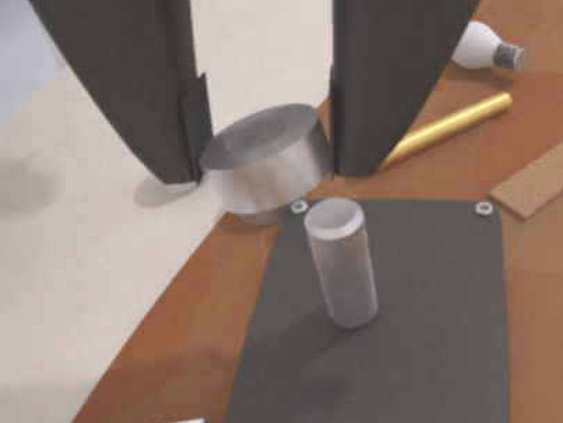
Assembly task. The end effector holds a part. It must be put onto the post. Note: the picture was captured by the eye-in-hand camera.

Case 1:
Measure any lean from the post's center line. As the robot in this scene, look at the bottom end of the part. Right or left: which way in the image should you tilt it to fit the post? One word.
left

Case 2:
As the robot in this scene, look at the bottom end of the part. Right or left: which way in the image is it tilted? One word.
right

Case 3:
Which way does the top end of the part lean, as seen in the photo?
Left

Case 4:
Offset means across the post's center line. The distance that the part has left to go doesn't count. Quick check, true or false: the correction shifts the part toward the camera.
True

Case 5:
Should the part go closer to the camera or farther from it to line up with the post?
Closer

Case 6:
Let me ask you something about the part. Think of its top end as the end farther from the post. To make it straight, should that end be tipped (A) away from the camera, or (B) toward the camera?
B

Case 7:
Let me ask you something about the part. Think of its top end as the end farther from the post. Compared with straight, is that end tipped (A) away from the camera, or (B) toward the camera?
A

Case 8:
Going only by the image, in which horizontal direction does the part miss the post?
Leftward

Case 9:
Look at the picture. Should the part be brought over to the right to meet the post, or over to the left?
right

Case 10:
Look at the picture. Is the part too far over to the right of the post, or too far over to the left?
left
